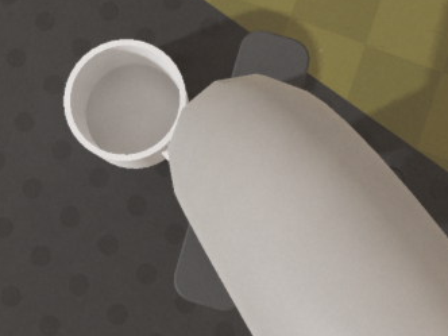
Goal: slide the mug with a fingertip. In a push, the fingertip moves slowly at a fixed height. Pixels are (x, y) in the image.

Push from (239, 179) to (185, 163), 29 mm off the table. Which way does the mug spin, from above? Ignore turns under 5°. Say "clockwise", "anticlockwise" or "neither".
clockwise
